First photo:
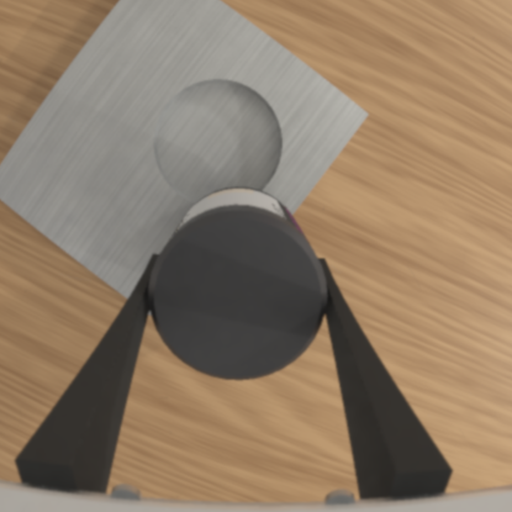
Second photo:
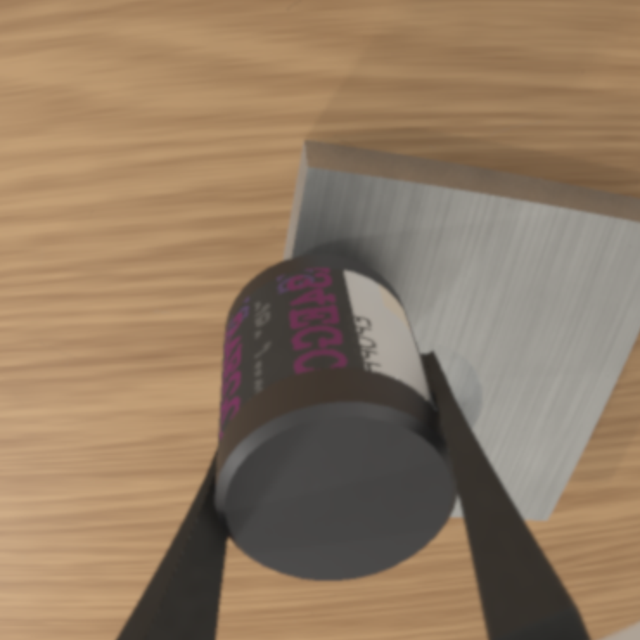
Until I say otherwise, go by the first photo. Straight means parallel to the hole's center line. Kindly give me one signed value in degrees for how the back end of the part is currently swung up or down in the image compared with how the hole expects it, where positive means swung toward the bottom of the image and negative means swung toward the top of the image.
+3°
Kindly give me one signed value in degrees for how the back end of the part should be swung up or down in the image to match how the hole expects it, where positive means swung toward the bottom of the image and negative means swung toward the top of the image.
-3°
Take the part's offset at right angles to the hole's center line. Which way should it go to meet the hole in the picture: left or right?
Left
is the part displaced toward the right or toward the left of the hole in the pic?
toward the right
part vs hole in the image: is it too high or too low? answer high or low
low
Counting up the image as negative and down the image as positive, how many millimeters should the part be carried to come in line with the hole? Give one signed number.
-43.3 mm
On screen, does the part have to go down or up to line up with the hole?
Up
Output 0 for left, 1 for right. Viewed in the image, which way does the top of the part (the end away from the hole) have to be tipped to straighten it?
1
